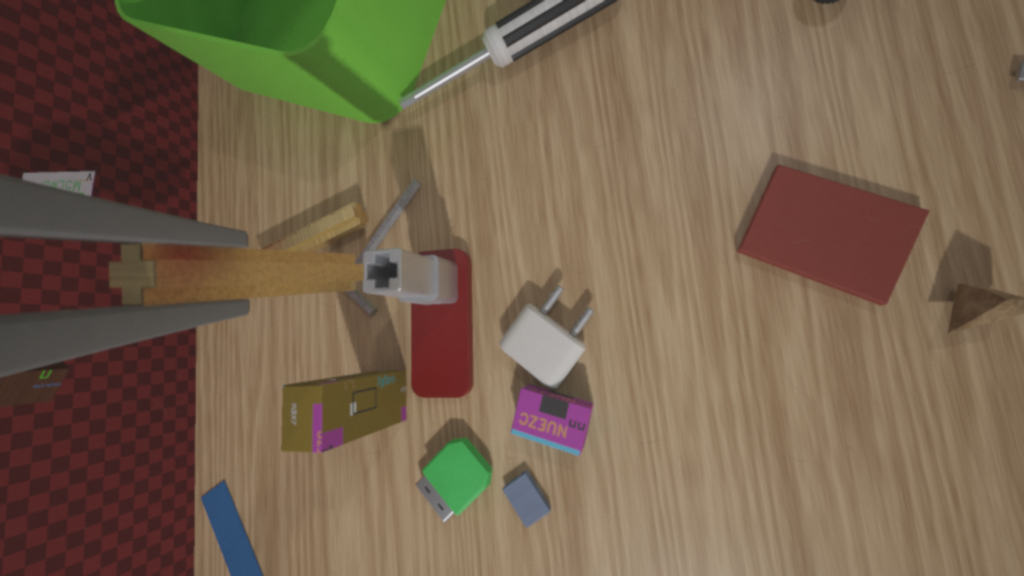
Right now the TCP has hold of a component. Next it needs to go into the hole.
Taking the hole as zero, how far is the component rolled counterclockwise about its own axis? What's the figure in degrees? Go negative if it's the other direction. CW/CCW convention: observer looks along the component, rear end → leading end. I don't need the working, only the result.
-3

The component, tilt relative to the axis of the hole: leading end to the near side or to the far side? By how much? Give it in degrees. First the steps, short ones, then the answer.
If it were straight, the component would be seen about 37° from end-on
It's seen about 36° from end-on
Its rear end leans 37 - 36 = 1° to the near side, so its leading end points to the far side
Final answer: far side, 1°

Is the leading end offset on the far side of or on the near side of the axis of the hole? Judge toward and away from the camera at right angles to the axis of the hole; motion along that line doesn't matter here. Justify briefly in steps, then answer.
Leading end at (348, 272), hole at (381, 270)
Gap along the axis ≈ 15.4 mm
Pushed straight in, it lands at (371, 276)
Its miss has a component of 8.6 px to the far side
Scale that way ≈ 2.0 px/mm
Offset = 8.6 / 2.0 = 4.3 mm
Final answer: far side

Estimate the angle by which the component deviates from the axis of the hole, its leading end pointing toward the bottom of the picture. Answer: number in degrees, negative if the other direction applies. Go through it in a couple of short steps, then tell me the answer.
Leading end at (348, 272)
50 mm back along its center line: (242, 273)
If it were straight, that would be at (241, 251)
The difference has a component of 21.1 px toward the bottom of the picture
At about 3.42 px/mm, that's 21.1 / 3.42 = 6.2 mm
Its rear end leans asin(6.2 / 50) = 7° that way, so its leading end points toward the top of the picture
Final answer: -7
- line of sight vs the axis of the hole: 33°
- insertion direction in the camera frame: [0.27, 0.12, 0.95]
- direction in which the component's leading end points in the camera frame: [0.27, -0.01, 0.96]
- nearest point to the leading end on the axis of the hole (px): (359, 265)
